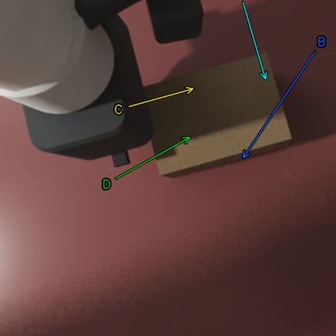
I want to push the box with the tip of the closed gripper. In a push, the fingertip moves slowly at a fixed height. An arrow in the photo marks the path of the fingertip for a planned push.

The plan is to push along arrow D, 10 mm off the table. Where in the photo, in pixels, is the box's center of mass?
(217, 118)

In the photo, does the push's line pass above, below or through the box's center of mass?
Through it

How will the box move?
It slides along with almost no turn.
